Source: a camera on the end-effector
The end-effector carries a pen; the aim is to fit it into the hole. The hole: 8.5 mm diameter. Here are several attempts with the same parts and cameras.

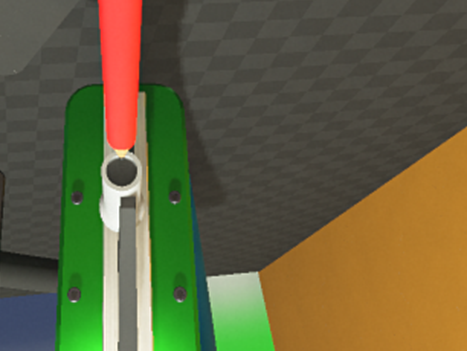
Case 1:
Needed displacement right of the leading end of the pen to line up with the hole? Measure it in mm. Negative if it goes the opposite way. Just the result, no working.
0.0
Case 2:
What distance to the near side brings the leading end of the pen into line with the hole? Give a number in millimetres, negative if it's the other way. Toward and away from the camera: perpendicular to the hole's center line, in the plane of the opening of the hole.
0.0
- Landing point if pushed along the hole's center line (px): (121, 170)

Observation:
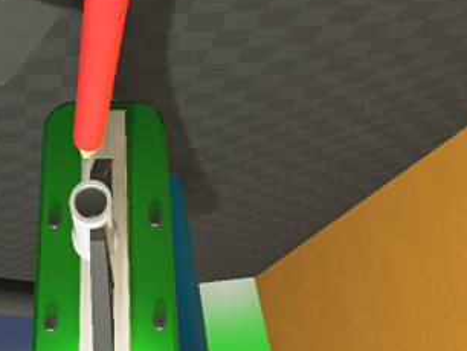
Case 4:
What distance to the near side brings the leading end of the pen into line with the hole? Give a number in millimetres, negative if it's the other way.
8.5
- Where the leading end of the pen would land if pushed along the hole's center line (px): (86, 168)

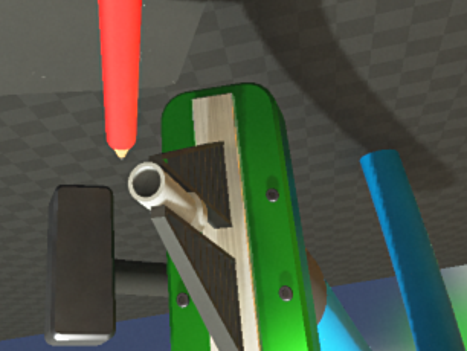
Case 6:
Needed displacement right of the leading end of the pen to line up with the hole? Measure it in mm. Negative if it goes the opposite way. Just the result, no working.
-0.5
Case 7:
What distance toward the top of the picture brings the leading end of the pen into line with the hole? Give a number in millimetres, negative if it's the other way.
-0.2
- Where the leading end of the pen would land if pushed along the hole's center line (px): (148, 181)

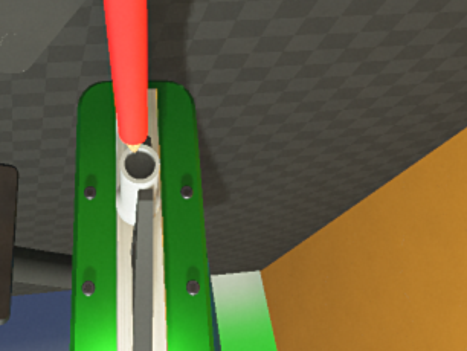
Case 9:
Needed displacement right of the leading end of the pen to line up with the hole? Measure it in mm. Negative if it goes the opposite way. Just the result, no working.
1.6
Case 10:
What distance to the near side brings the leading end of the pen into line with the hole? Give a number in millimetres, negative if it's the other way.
-1.1
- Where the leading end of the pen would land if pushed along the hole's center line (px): (133, 167)

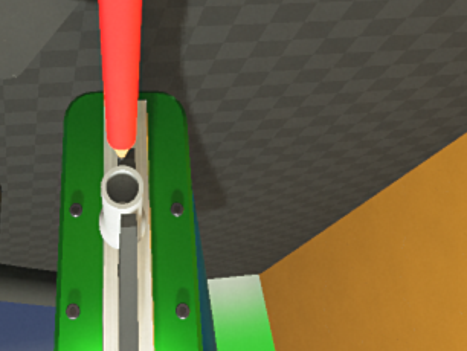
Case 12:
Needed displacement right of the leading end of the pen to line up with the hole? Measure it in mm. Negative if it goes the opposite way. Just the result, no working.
0.1
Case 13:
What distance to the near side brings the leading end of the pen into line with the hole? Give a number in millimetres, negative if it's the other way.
6.1
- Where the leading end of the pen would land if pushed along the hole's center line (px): (121, 163)

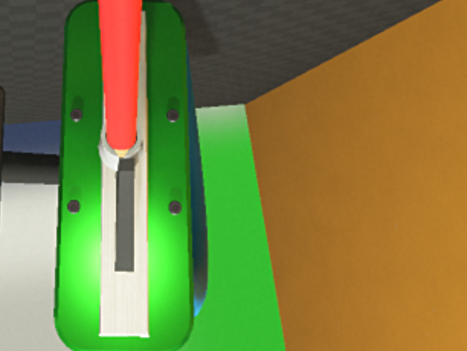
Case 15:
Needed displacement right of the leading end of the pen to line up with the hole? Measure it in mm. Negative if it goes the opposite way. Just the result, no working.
0.0
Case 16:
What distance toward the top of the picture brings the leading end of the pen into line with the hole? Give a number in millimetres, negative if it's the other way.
6.2
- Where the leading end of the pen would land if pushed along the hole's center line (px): (121, 159)

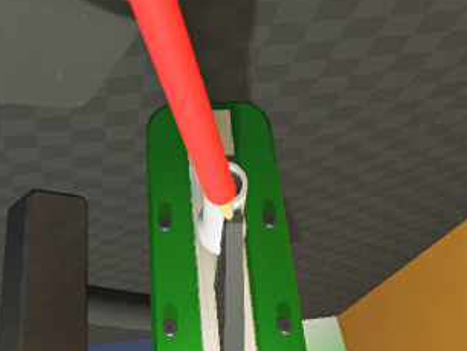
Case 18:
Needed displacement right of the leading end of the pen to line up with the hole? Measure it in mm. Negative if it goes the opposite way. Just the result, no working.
-2.4
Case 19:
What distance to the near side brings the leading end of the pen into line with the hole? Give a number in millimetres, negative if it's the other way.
-10.1
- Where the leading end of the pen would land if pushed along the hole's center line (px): (230, 225)

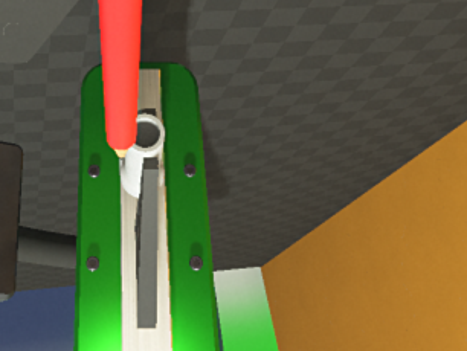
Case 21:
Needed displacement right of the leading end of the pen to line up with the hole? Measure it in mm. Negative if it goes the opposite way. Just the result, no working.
6.0
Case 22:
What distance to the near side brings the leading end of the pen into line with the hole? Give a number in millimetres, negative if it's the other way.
-10.6
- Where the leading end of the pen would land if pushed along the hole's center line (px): (121, 169)
